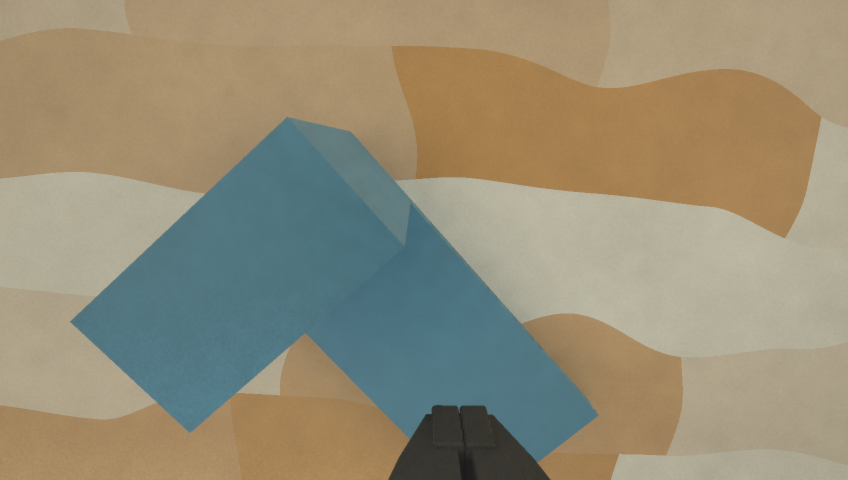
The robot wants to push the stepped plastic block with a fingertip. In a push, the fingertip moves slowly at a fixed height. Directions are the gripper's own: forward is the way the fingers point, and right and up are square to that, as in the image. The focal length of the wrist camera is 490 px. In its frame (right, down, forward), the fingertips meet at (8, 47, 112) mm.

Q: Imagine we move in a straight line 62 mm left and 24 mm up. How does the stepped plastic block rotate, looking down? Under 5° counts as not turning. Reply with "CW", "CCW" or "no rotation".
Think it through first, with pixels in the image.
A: The push goes from (457, 444) to (175, 340).
In the image, it goes mostly left.
The center of mass is at (351, 287). Projected to the push's height, it's at (336, 319).
The push's line passes below the center of mass.
Pushing left, below the center of mass, turns it clockwise.
Answer: CW
